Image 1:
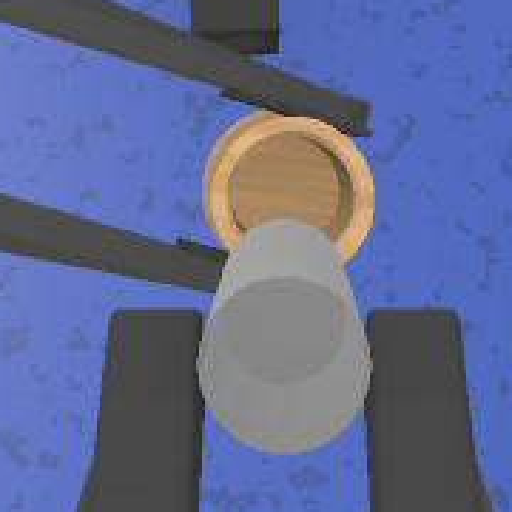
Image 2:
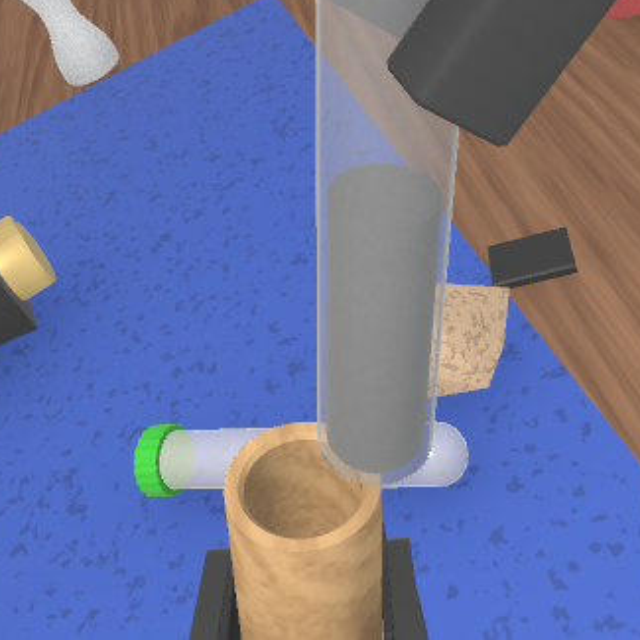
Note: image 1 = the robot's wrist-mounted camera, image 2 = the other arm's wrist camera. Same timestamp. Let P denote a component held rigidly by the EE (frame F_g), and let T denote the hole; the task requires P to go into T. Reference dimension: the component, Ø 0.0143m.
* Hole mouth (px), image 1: [293, 198]
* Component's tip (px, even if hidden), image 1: [284, 280]
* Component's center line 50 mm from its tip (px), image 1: [284, 338]
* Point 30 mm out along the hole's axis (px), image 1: [304, 209]
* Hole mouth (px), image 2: [302, 482]
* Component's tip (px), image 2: [374, 441]
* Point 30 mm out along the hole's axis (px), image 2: [290, 293]
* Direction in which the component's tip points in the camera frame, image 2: [-0.01, 0.87, 0.49]
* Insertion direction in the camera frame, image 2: [0.02, 0.88, 0.47]
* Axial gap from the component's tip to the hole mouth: 5.0 mm
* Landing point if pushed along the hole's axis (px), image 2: [375, 469]
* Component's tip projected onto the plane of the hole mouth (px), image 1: [283, 276]
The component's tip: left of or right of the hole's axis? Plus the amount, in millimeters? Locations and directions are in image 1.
Left, 1.2 mm
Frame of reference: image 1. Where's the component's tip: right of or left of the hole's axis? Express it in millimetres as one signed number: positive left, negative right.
+1.2
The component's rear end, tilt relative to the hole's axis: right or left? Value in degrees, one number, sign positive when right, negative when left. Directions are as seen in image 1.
-1.9
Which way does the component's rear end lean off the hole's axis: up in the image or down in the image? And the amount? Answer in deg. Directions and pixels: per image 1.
Down, 1.4°
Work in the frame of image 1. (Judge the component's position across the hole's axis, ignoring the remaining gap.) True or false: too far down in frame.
True
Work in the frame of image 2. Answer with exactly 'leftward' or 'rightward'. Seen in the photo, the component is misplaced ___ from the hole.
rightward
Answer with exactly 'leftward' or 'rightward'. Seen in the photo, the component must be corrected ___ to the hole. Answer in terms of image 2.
leftward
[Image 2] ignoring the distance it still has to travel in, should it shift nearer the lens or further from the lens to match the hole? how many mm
nearer the lens, 1.4 mm
